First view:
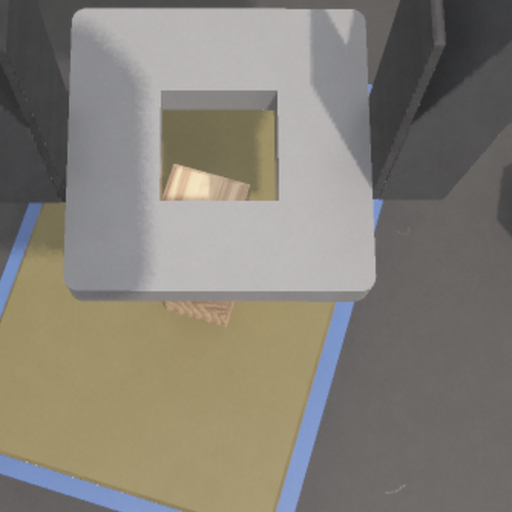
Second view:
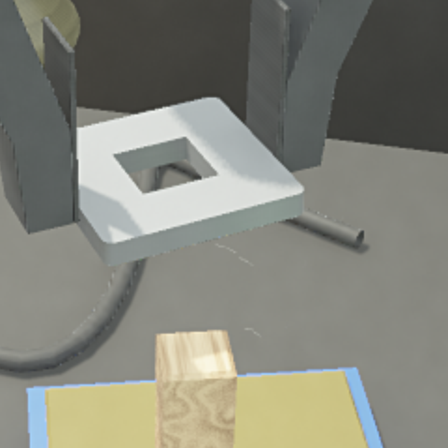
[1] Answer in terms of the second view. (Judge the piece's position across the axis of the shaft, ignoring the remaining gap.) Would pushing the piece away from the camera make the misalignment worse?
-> Yes
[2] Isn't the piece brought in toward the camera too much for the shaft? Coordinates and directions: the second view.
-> No
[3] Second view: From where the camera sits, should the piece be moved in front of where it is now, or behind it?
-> in front
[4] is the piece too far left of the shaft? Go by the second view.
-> yes
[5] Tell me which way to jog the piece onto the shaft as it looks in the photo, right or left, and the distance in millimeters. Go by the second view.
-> Right, 7 millimeters
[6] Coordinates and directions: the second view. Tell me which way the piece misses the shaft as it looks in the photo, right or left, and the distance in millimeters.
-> Left, 7 millimeters
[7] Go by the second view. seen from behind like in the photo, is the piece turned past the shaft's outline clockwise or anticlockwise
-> anticlockwise
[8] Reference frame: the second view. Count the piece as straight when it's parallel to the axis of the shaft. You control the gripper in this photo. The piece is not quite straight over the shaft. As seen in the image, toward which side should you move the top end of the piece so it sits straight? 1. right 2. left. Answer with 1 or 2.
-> 1
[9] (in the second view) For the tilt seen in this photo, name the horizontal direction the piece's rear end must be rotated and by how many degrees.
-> Right, 2°
